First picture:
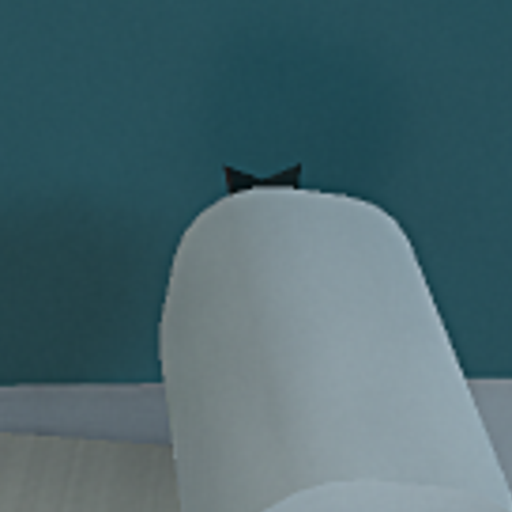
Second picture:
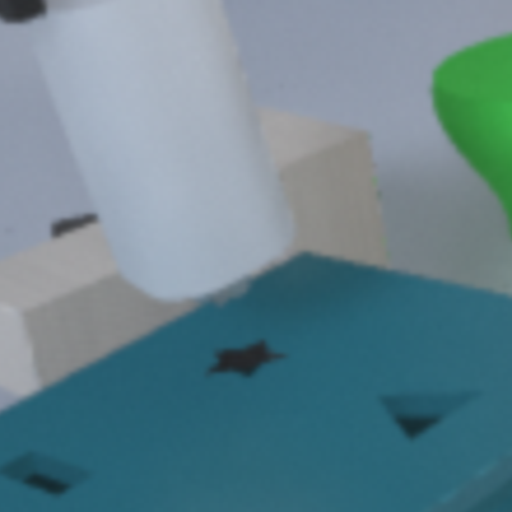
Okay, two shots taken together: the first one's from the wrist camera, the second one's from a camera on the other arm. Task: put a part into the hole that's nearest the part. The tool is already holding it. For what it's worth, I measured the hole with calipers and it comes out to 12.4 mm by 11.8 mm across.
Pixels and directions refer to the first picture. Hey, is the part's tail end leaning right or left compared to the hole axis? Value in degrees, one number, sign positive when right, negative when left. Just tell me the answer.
10
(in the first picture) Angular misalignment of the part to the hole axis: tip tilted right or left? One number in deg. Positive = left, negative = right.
10
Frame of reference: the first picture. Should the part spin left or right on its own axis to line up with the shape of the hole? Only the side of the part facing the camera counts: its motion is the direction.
left
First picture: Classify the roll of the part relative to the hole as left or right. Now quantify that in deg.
15 degrees right
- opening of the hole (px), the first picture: [264, 211]
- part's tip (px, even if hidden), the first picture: [275, 266]
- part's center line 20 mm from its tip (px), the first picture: [307, 385]
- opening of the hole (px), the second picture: [244, 359]
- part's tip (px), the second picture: [223, 293]
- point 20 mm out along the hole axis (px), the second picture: [219, 226]
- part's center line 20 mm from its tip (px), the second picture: [177, 167]
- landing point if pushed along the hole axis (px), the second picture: [236, 363]
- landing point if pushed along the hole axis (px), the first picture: [280, 211]
